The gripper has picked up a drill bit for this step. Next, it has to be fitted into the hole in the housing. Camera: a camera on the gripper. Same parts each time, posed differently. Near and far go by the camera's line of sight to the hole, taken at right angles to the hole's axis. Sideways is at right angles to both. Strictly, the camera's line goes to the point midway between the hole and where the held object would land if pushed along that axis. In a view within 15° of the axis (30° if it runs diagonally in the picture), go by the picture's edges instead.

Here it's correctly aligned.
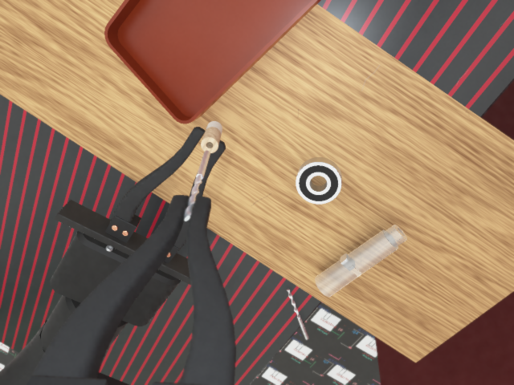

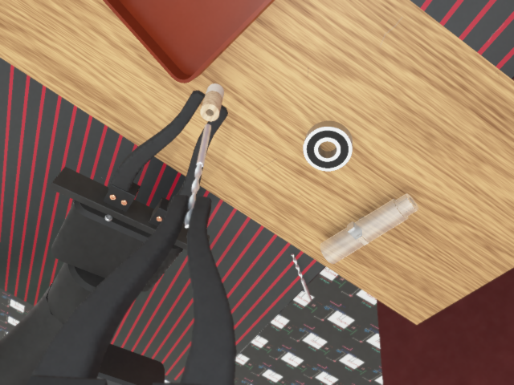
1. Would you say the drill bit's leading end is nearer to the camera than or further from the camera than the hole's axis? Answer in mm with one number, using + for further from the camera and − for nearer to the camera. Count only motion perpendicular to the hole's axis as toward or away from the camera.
4.2
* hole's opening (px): (209,112)
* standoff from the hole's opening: 6.7 mm

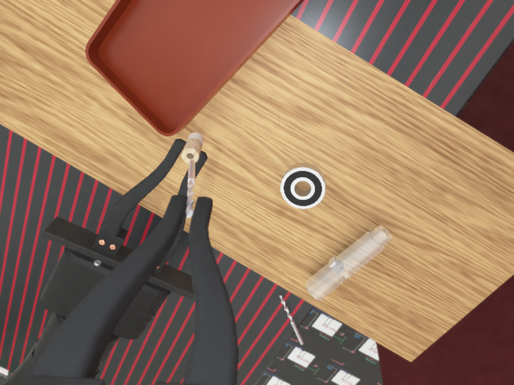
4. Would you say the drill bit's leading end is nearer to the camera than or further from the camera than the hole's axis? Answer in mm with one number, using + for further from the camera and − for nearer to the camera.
-2.4
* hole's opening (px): (190,156)
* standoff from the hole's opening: 11.9 mm

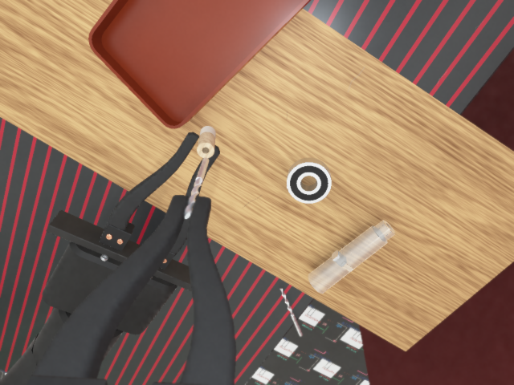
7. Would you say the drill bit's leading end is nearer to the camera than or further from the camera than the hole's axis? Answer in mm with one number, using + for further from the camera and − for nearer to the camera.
1.1
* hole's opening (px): (205,150)
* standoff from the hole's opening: 10.5 mm

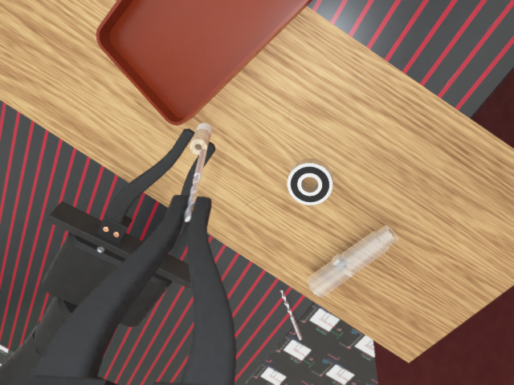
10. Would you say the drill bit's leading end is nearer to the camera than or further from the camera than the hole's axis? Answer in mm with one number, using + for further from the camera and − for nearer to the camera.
-4.2
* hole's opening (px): (198,147)
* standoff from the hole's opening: 11.1 mm

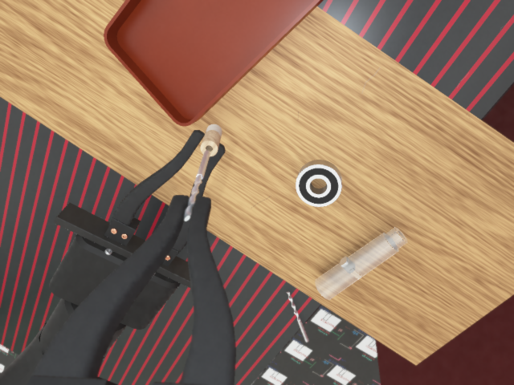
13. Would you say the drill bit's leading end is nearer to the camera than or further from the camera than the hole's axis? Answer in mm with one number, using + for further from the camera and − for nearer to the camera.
-1.3
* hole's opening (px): (209,148)
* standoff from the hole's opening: 8.6 mm

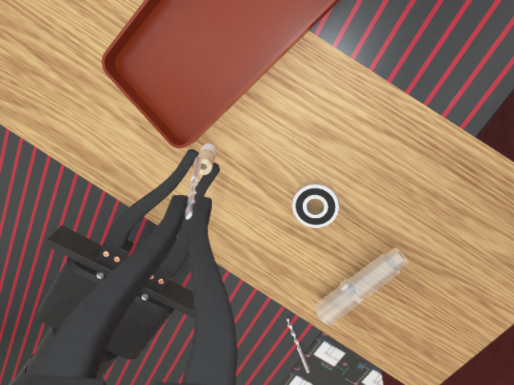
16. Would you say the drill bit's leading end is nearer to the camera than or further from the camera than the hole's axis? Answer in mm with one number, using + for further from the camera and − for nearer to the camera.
-4.5
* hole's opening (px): (203,166)
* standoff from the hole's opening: 2.4 mm
